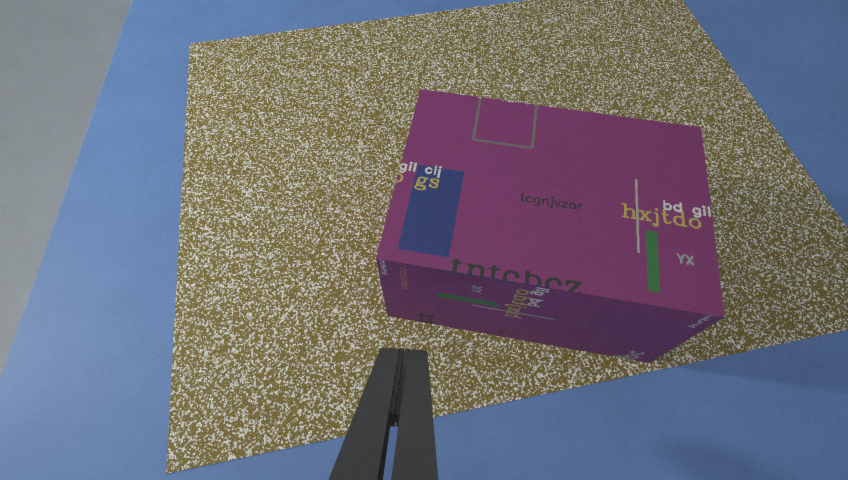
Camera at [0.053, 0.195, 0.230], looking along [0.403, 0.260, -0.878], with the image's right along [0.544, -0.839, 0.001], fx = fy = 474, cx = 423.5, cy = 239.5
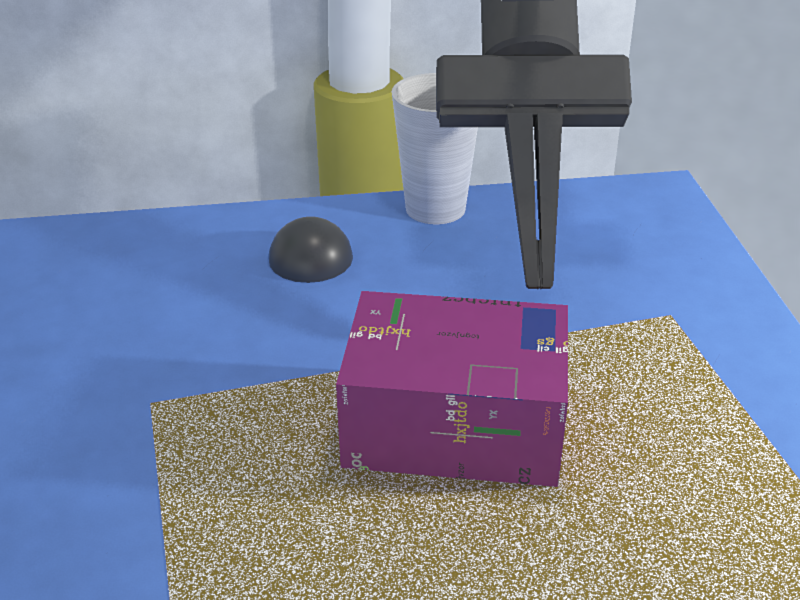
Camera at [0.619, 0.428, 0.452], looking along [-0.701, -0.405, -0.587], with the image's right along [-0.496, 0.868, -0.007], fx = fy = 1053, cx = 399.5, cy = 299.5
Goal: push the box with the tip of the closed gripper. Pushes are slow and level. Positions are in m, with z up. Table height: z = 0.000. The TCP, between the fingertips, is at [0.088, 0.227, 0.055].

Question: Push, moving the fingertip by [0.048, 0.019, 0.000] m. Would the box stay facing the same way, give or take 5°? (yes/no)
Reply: no

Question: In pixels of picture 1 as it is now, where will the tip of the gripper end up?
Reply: [430, 234]

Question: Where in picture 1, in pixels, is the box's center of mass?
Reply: [535, 226]
